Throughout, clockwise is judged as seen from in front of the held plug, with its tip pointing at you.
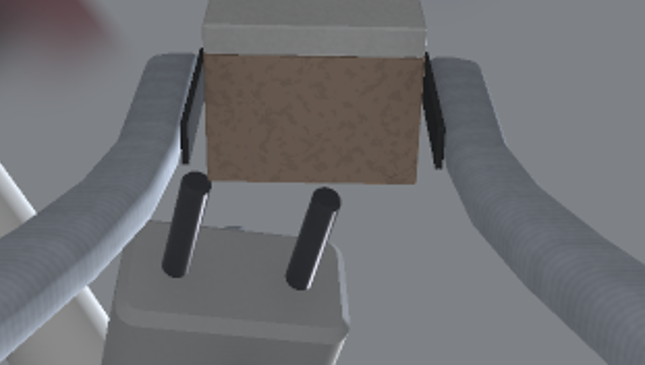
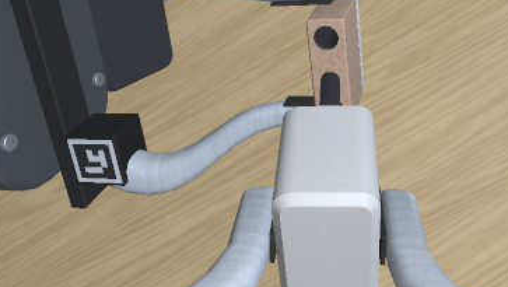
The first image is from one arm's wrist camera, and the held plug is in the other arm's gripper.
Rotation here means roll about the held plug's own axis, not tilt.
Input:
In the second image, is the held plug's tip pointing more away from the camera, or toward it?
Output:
Away
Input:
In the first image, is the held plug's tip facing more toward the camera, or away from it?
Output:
Toward
